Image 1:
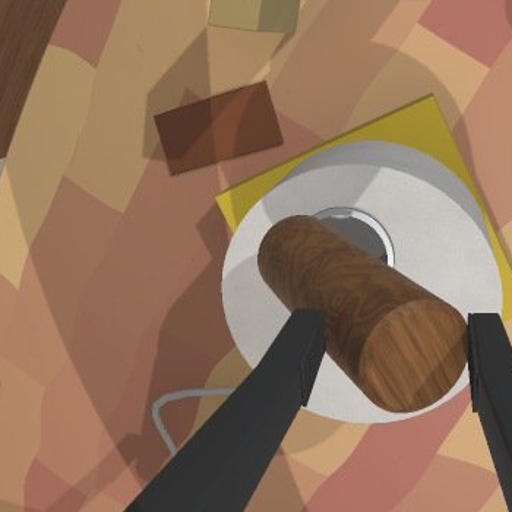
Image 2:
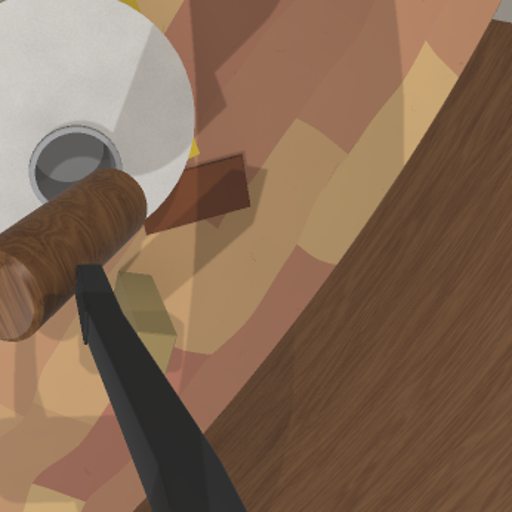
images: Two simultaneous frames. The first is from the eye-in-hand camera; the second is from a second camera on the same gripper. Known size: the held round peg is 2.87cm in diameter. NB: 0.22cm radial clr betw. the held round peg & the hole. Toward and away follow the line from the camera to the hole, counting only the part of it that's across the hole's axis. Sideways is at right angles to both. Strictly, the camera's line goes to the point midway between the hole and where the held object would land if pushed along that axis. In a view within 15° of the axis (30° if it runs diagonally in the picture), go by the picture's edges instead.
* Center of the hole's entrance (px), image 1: (342, 258)
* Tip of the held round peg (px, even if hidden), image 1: (296, 254)
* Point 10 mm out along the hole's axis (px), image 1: (338, 268)
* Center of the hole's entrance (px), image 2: (76, 172)
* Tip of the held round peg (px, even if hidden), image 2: (113, 202)
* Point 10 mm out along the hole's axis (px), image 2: (78, 179)
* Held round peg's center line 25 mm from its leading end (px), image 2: (86, 224)
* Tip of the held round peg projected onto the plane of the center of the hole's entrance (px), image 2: (107, 188)
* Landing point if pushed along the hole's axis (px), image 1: (306, 239)

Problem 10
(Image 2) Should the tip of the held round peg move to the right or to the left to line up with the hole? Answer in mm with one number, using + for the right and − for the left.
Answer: -9.8

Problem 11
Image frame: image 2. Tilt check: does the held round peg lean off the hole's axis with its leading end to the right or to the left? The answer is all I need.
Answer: Right

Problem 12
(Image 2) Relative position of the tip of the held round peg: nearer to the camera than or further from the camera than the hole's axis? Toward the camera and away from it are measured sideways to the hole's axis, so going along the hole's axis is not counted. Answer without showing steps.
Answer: Further
